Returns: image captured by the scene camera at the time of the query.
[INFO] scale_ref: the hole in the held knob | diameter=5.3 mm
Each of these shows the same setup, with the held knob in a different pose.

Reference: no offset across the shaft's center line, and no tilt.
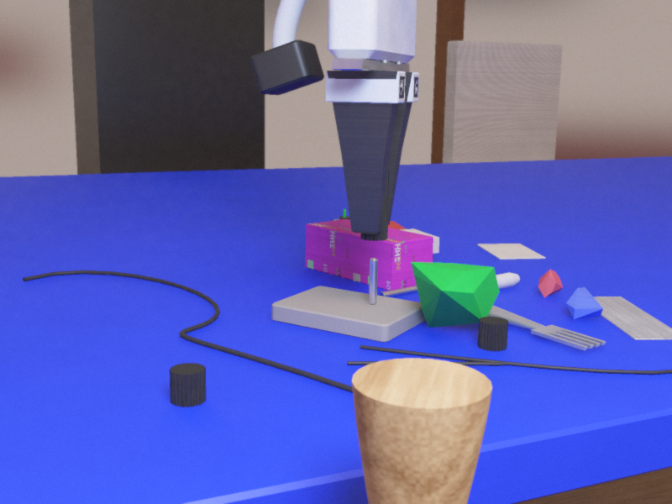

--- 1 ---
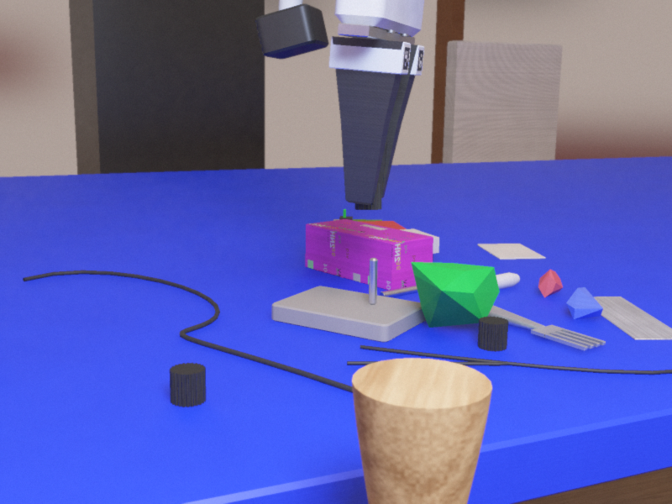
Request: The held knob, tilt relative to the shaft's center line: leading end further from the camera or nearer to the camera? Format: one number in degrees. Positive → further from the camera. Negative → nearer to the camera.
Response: -6
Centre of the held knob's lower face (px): (368, 209)
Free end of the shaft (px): (373, 258)
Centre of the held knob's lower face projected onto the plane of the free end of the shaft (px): (367, 257)

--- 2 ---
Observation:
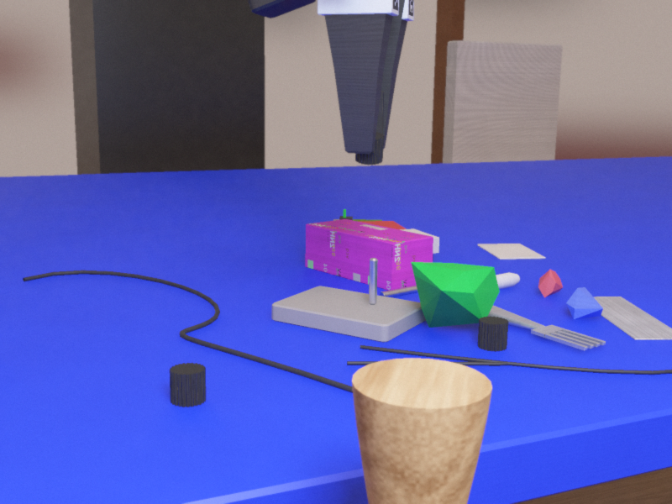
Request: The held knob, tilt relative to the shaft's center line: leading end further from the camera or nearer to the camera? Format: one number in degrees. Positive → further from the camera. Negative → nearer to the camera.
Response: 14
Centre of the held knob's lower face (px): (368, 160)
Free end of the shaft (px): (373, 258)
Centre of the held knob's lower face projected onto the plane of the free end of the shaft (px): (366, 257)

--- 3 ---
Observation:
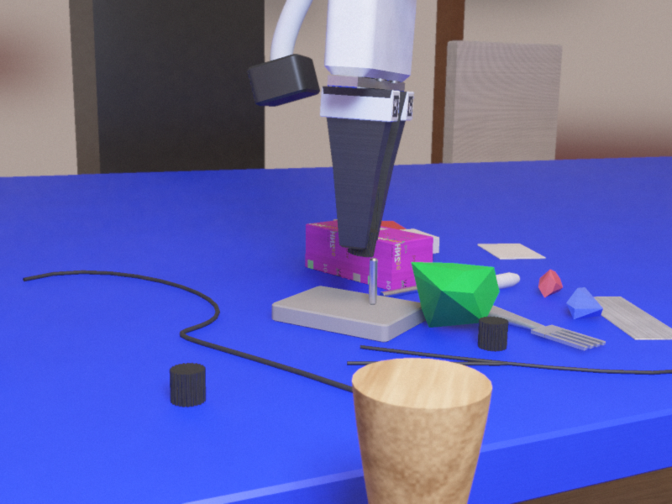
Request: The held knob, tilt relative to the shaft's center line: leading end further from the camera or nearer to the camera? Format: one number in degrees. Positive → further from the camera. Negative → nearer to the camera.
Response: 1
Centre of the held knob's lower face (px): (360, 253)
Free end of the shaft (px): (373, 258)
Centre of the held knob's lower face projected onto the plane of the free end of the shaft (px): (360, 257)

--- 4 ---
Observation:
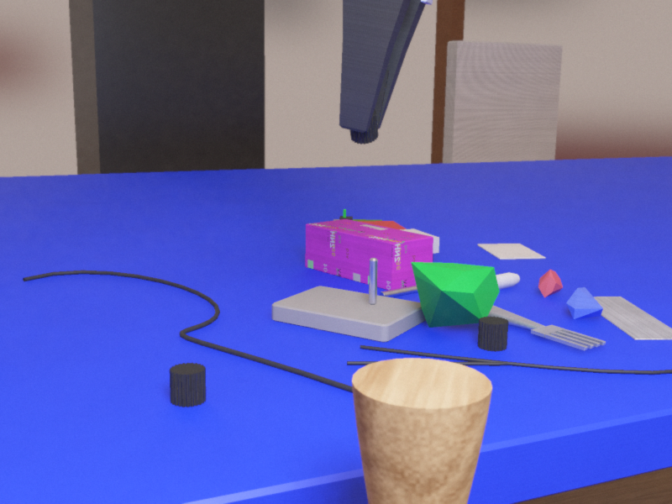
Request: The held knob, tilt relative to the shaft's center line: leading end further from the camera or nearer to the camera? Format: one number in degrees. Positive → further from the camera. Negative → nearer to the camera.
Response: 28
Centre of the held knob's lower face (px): (364, 136)
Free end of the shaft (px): (373, 258)
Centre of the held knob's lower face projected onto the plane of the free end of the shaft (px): (361, 259)

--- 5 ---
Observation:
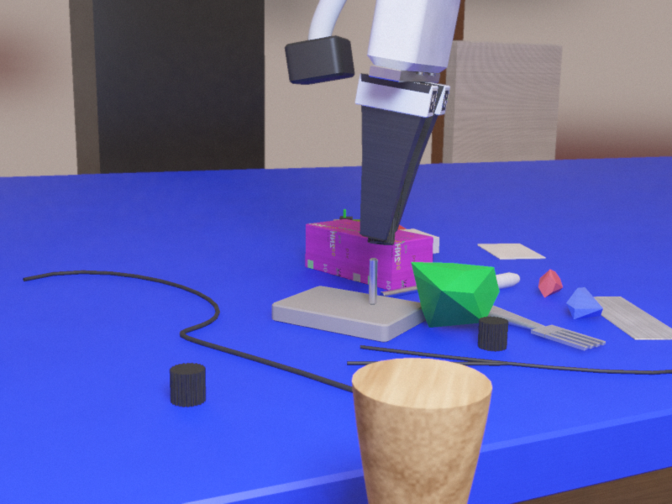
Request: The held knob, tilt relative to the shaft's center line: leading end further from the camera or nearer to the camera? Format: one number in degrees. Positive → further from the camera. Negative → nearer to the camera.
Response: -18
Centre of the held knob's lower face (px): (380, 243)
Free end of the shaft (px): (373, 258)
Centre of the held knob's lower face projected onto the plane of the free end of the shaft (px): (380, 258)

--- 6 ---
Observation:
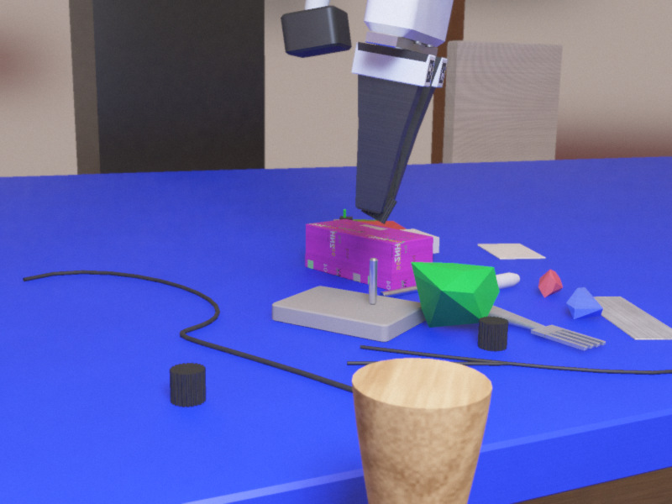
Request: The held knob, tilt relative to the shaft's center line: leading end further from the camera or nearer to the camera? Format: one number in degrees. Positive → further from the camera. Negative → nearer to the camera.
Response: -8
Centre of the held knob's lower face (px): (372, 217)
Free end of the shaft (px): (373, 258)
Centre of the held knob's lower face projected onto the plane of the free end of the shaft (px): (371, 258)

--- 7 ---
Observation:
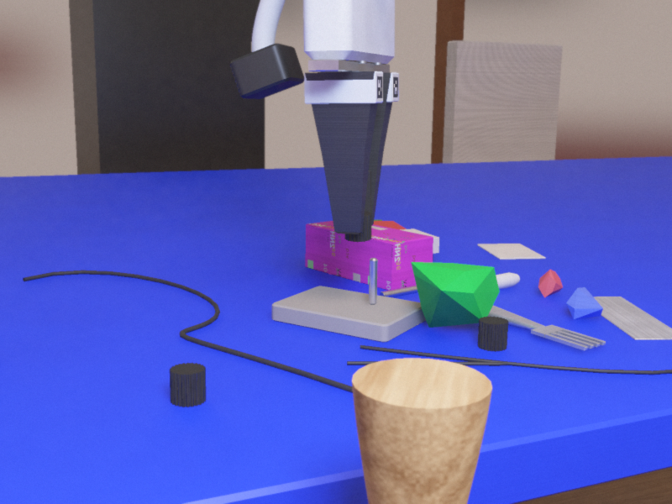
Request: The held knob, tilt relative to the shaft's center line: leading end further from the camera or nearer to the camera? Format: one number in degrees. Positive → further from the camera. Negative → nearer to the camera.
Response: 5
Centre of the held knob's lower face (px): (358, 238)
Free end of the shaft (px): (373, 258)
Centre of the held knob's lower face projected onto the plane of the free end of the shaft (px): (357, 257)
